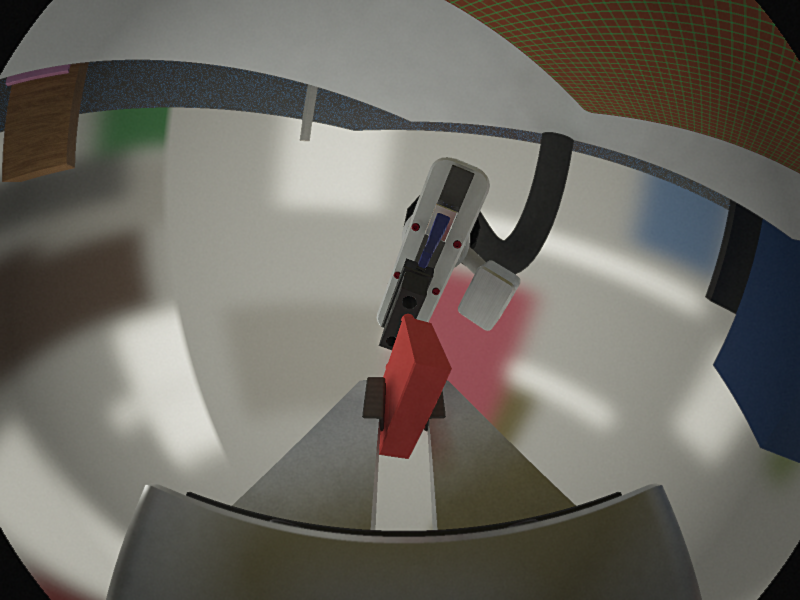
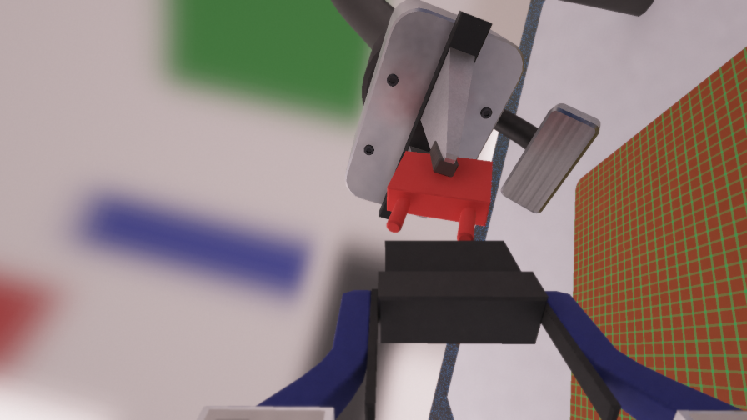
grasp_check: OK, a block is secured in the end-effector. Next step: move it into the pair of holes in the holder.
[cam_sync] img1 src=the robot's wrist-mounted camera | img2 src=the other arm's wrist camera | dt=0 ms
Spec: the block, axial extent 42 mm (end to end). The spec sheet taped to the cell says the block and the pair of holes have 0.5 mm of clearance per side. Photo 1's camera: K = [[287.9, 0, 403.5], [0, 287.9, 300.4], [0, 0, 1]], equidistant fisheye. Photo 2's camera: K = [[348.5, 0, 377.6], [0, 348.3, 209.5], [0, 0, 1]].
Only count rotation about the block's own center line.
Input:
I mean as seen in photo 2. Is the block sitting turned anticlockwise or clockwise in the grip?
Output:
anticlockwise
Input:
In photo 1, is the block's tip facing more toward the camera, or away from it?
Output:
away
